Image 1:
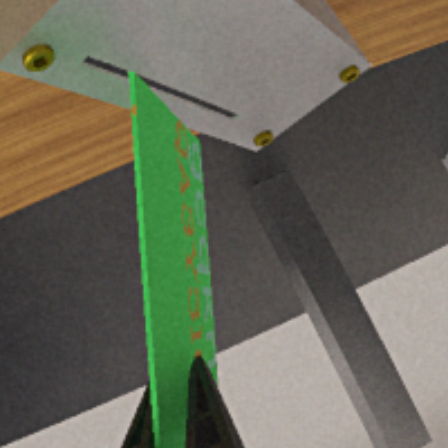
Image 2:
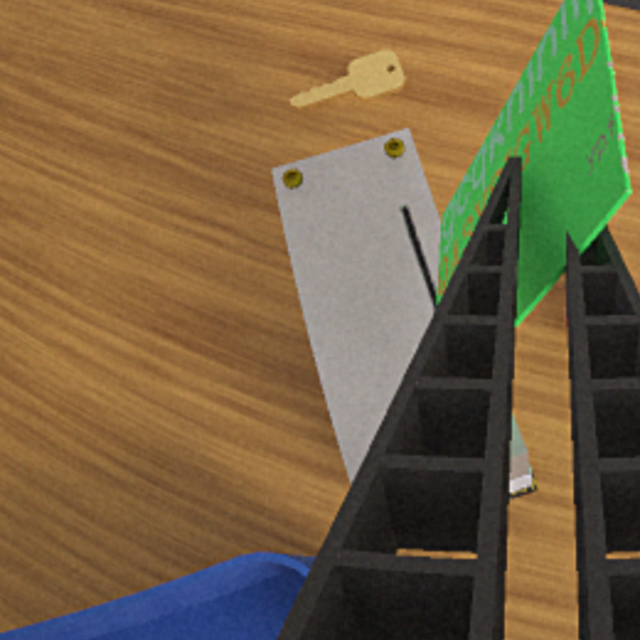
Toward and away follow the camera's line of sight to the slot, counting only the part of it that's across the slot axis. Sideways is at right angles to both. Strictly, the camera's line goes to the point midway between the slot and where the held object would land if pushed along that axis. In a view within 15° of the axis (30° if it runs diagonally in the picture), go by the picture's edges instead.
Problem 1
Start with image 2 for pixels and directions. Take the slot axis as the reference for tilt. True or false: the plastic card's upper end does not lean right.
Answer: false

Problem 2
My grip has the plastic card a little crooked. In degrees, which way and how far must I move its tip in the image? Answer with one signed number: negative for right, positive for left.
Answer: -25°

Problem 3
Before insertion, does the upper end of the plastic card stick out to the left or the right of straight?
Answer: right

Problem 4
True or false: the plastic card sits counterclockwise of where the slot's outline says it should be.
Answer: False.

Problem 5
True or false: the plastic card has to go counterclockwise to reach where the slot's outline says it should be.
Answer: True.

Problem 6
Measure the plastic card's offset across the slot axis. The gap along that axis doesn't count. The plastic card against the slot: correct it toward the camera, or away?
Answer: away

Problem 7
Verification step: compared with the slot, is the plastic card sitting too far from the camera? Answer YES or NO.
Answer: NO

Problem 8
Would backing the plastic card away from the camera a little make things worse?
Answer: No
